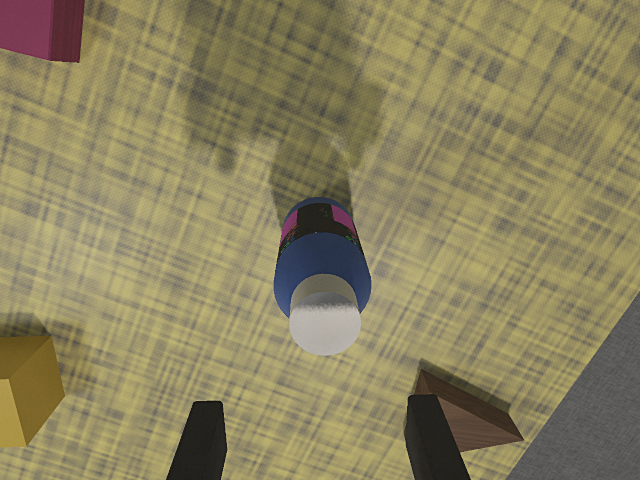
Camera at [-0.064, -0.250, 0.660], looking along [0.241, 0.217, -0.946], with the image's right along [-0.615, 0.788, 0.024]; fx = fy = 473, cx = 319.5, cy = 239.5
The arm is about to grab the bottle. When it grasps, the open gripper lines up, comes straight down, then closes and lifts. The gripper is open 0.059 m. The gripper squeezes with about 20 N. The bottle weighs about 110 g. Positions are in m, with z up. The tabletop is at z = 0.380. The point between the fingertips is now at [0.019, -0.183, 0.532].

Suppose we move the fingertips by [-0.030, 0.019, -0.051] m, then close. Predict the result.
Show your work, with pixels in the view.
Open fingertips: [322, 314] and [461, 311]
Their height above the table: 0.101 m
Way in: a finger hits the bottle at [303, 313].
Answer: A finger hits the bottle on the way in.
